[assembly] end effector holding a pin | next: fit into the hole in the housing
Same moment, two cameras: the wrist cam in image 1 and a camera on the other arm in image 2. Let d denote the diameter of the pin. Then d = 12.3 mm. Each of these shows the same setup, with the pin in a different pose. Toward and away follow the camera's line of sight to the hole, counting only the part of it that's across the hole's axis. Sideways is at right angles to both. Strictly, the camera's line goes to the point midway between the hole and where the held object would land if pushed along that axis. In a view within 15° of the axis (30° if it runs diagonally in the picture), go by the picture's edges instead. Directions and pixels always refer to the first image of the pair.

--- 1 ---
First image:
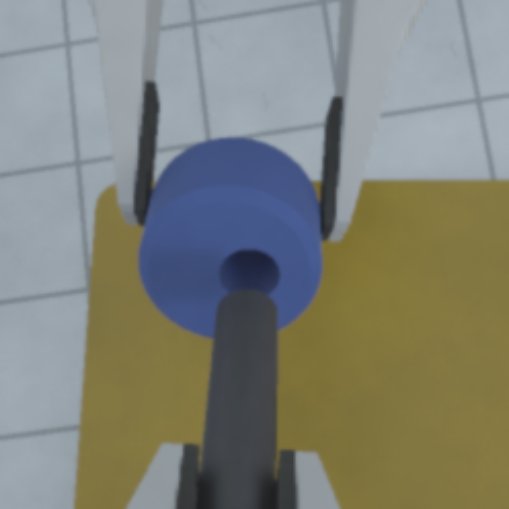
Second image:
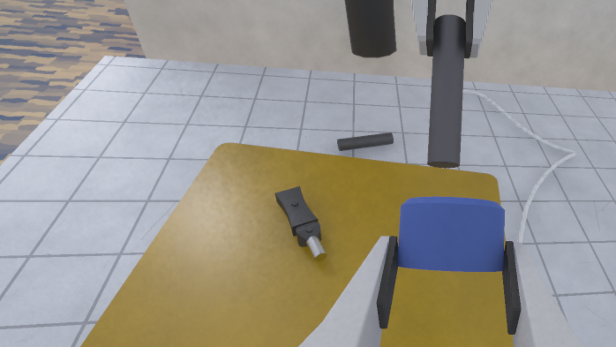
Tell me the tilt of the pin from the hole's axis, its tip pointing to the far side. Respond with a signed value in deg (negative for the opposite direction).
0

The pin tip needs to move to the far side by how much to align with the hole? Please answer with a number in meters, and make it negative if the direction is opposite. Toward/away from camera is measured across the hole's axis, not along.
0.0000
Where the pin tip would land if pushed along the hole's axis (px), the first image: [249, 275]

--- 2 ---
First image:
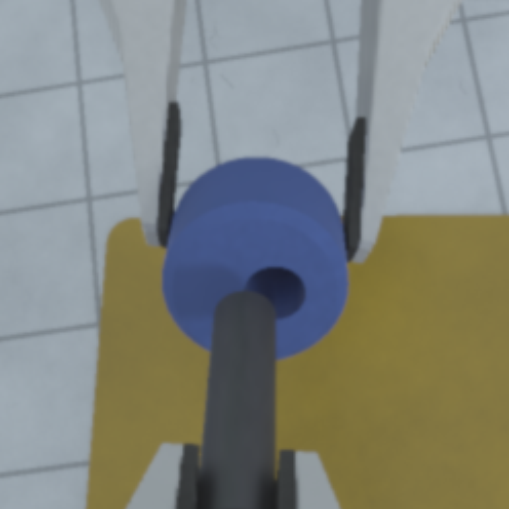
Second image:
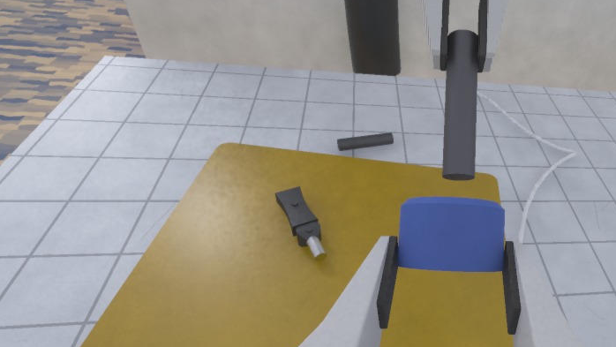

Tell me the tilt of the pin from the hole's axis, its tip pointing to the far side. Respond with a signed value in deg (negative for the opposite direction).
-3

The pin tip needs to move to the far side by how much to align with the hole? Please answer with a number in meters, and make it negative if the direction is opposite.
0.0002
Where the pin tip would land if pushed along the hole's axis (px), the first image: [246, 291]

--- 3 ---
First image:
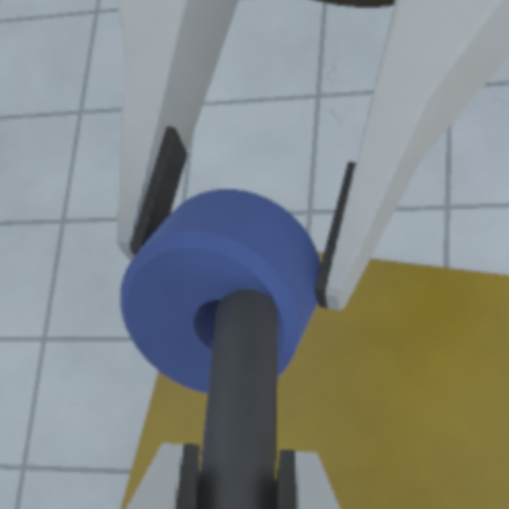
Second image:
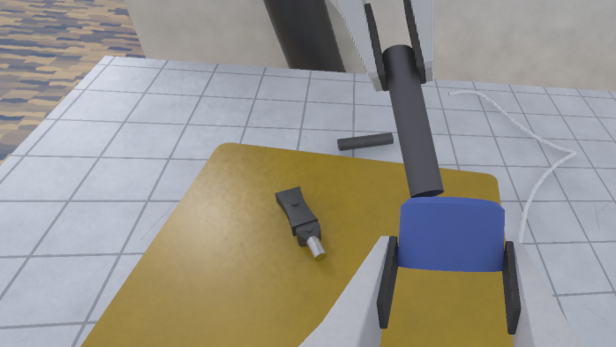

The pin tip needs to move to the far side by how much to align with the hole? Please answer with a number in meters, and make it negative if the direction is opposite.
0.0069
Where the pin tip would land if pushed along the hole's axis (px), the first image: [249, 310]

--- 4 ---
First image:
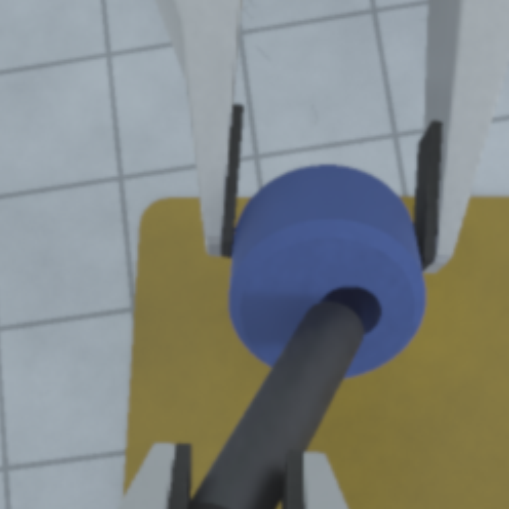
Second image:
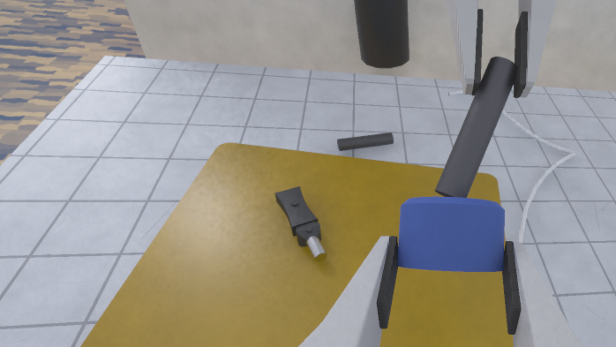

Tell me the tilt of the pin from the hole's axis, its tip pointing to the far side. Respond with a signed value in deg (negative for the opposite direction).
4

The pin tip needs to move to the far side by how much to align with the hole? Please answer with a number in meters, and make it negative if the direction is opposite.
-0.0018
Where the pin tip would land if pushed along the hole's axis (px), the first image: [332, 321]

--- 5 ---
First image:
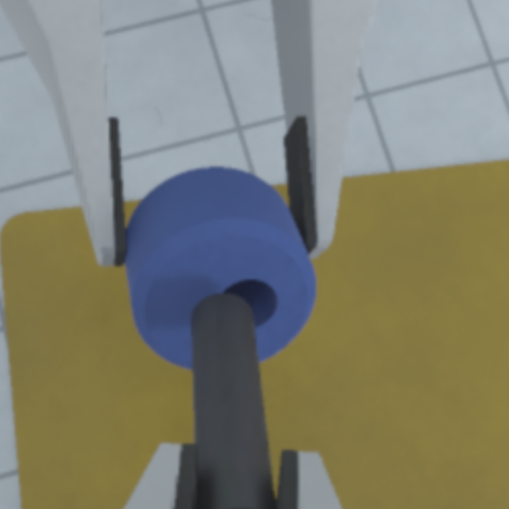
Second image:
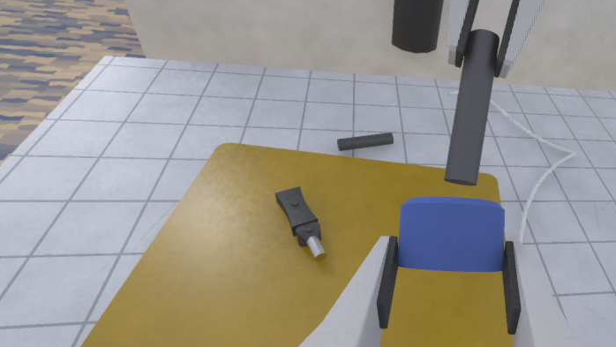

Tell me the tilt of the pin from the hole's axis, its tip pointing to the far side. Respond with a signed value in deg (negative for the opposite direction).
3

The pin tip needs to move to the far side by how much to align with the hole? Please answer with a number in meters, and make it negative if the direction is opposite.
0.0039
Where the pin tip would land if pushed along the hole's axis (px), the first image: [216, 298]

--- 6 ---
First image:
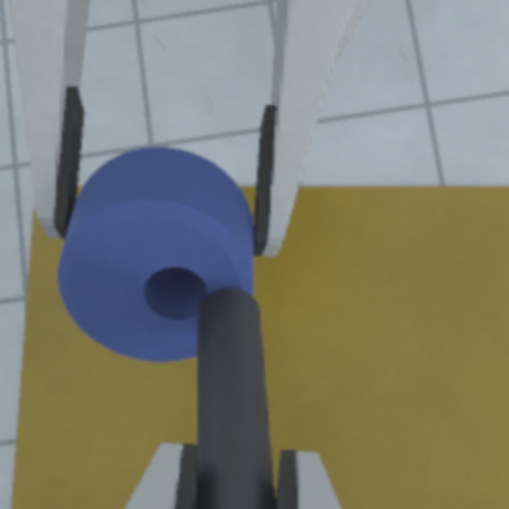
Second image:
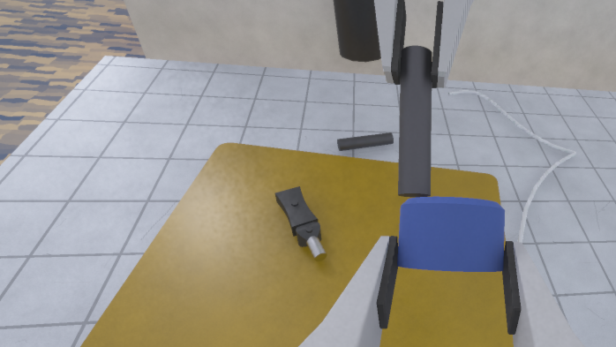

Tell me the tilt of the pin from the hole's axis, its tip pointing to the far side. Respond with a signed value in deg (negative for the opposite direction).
0

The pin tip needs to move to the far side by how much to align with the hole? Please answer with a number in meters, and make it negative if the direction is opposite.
-0.0022
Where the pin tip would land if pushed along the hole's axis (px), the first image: [229, 306]
